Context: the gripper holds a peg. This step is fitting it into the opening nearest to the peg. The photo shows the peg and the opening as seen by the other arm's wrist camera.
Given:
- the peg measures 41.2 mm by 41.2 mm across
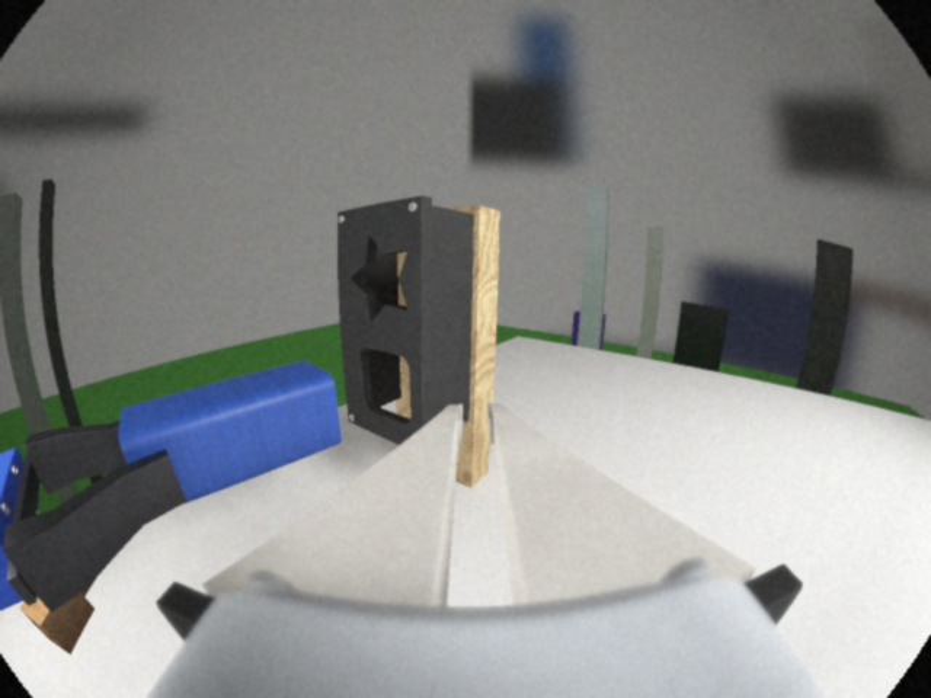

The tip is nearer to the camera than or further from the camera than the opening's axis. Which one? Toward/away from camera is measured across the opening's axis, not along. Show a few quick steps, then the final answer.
Tip at [319, 401], opening at [383, 385]
Gap along the axis ≈ 38.0 mm
Pushed straight in, it lands at [370, 383]
Its miss has a component of 11.5 px further from the camera
Scale that way ≈ 0.99 px/mm
Offset = 11.5 / 0.99 = 11.6 mm
=> Further
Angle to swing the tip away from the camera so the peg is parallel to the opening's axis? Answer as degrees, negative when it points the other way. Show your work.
If it were straight, the peg would be seen about 62° from end-on
It's seen about 67° from end-on
Its back end leans 67 - 62 = 5° further from the camera, so its tip points nearer to the camera
=> 5
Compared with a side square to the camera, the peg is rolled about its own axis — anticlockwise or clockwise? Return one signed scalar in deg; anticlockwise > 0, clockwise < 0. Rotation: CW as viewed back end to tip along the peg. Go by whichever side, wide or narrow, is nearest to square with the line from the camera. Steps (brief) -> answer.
Across its tip, its midline runs from [315, 366] to [324, 433]
Square to the camera, that would run from [309, 365] to [331, 436]
So it's rolled about 25° clockwise
=> -25
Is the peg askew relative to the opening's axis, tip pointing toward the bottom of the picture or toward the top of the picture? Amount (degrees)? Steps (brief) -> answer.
Tip at [319, 401]
50 mm back along its center line: [236, 428]
If it were straight, that would be at [239, 431]
The difference has a component of 4.2 px toward the top of the picture
At about 2.06 px/mm, that's 4.2 / 2.06 = 2.0 mm
Its back end leans asin(2.0 / 50) = 2° that way, so its tip points toward the bottom of the picture
=> 2° down
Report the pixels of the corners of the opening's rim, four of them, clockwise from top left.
[358, 346], [407, 358], [410, 426], [363, 407]
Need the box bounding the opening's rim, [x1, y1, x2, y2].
[358, 346, 410, 426]
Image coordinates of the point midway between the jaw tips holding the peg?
[163, 452]
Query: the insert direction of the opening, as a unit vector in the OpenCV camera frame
[0.57, -0.22, 0.79]
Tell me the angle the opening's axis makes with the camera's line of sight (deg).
51
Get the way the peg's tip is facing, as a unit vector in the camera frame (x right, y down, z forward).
[0.65, -0.21, 0.74]
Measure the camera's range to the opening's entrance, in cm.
20.5 cm
